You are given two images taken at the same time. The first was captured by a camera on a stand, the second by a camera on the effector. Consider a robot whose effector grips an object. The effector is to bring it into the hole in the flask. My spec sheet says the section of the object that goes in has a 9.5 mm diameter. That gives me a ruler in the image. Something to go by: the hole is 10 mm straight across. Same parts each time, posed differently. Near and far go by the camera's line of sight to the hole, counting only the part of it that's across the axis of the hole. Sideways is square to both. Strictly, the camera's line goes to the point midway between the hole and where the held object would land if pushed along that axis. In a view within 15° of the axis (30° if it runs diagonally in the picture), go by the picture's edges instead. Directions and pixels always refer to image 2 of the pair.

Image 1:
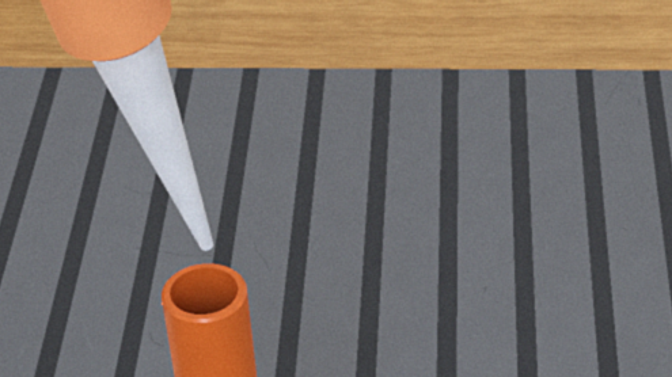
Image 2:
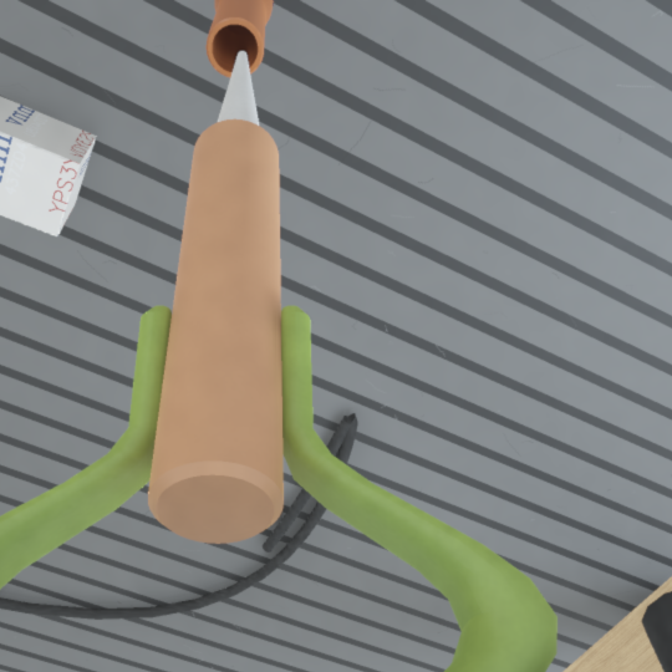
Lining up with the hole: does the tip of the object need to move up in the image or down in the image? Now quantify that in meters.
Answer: Down, 0.0008 m
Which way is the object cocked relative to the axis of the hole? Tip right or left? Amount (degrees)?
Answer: Left, 0.3°
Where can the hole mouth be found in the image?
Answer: [235, 48]
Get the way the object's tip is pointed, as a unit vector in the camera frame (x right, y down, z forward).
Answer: [0.00, -0.71, 0.70]
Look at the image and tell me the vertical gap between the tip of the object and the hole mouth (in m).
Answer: 0.0102 m

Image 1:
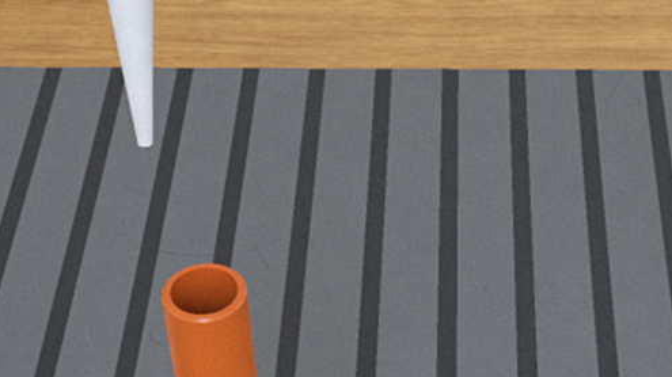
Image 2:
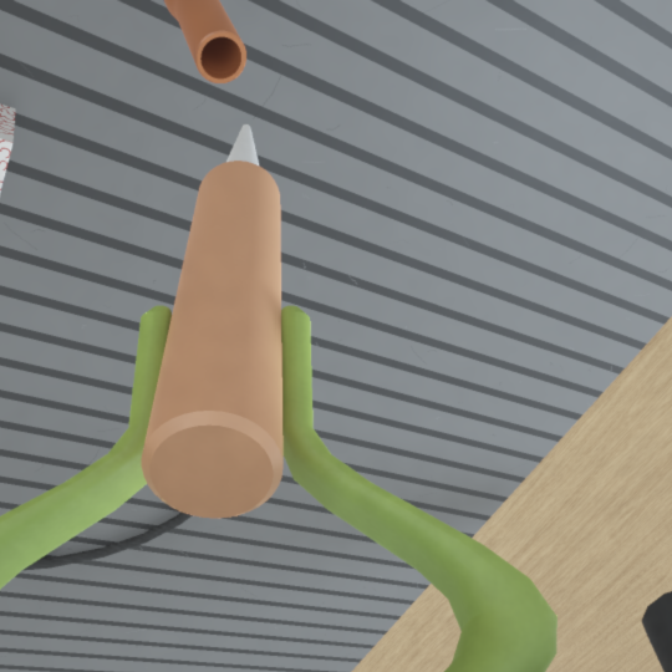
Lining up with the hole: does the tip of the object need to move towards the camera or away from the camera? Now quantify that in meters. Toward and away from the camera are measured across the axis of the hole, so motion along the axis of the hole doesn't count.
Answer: Towards, 0.0050 m
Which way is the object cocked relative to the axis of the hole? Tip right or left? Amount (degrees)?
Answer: Right, 8.9°
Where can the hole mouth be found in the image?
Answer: [221, 58]
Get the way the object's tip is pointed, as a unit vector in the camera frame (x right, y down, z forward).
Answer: [0.00, -0.56, 0.83]
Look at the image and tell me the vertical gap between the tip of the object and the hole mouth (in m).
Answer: 0.0295 m

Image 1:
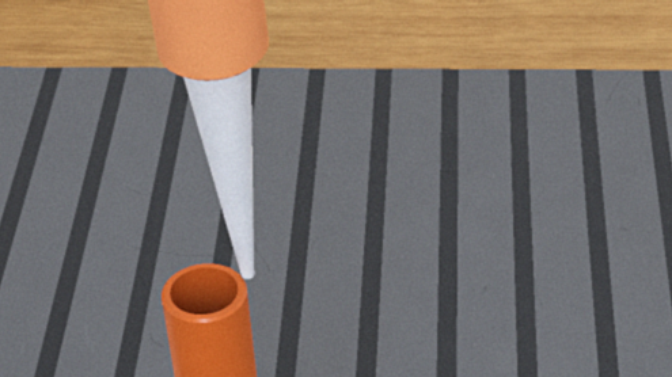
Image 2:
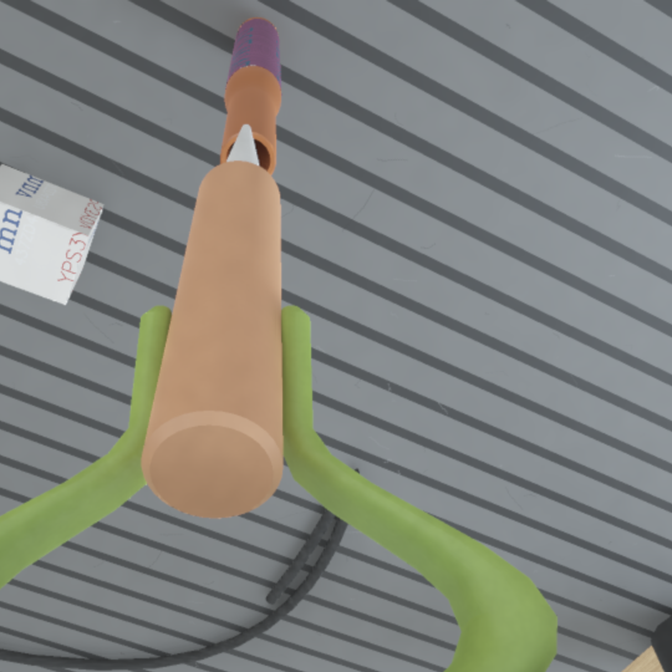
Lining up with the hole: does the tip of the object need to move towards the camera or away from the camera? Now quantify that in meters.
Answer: Away, 0.0070 m
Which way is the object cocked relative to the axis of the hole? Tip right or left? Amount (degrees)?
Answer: Right, 0.1°
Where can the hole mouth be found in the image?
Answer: [248, 160]
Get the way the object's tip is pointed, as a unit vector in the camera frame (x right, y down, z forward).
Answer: [0.00, -0.56, 0.83]
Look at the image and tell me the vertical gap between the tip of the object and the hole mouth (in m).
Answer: 0.0002 m
